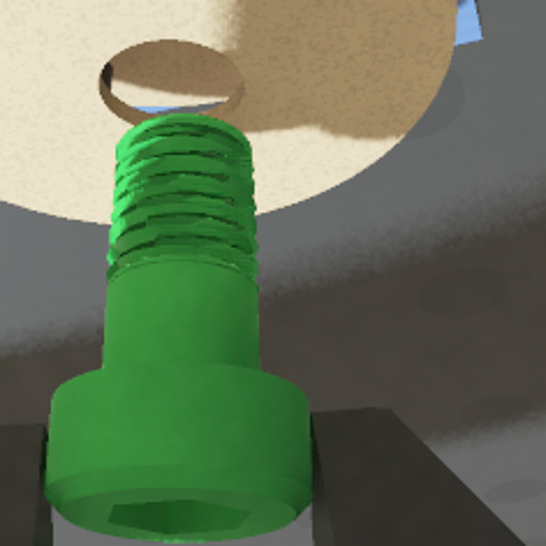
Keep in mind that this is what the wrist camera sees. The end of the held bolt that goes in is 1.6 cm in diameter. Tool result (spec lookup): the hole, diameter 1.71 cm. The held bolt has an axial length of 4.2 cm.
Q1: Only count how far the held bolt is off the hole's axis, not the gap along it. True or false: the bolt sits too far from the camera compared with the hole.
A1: True

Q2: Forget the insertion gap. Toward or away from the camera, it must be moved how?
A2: Toward the camera

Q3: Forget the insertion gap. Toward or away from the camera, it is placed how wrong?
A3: Too far away from the camera

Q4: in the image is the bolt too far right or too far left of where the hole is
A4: too far right

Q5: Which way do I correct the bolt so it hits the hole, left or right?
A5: left

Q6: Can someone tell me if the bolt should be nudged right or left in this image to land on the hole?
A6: It should be nudged left.
